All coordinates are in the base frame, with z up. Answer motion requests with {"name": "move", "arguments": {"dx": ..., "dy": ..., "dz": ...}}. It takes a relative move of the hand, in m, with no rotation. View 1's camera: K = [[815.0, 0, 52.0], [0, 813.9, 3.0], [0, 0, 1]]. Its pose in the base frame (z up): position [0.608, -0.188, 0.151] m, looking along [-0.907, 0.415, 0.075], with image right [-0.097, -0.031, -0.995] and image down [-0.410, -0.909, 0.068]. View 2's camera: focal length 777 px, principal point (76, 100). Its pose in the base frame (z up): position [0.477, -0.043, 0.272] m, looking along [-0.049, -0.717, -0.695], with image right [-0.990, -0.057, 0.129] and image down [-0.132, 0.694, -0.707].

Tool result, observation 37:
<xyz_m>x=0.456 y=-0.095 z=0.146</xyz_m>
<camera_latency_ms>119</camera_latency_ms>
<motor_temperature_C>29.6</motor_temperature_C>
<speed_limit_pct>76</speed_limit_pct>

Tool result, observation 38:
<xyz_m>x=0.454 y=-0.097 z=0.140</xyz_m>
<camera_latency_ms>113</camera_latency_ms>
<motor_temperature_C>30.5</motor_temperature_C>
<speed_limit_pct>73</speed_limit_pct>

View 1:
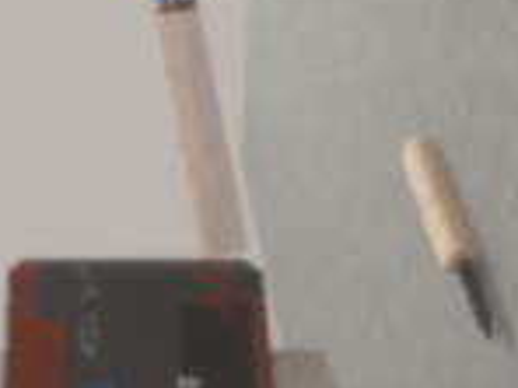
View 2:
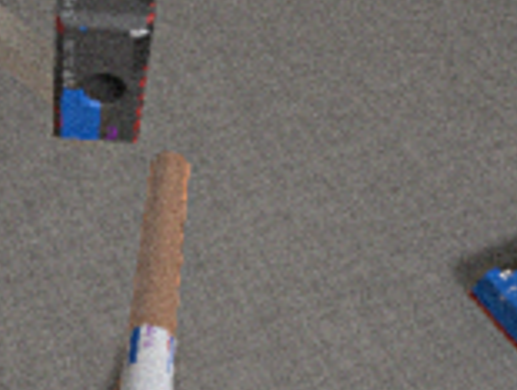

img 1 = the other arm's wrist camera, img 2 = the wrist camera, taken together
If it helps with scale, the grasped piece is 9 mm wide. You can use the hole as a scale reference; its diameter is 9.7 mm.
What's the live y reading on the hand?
-0.097 m

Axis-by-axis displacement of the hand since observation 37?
x=-0.002 y=-0.002 z=-0.006

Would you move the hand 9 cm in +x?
{"name": "move", "arguments": {"dx": 0.090, "dy": 0.000, "dz": 0.000}}
